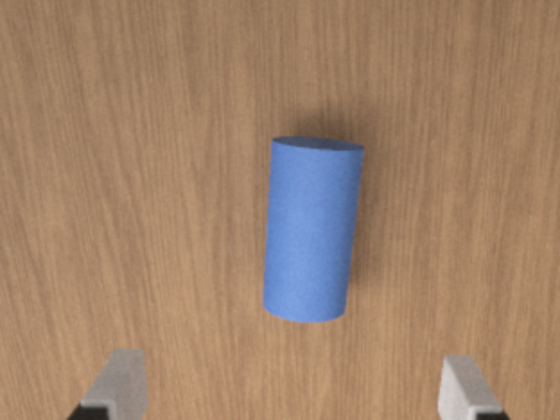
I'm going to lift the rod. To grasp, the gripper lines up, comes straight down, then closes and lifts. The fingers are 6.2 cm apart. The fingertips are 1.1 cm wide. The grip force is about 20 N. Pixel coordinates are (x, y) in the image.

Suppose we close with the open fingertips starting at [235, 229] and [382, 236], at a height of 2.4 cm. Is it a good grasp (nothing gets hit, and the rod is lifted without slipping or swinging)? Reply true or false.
true
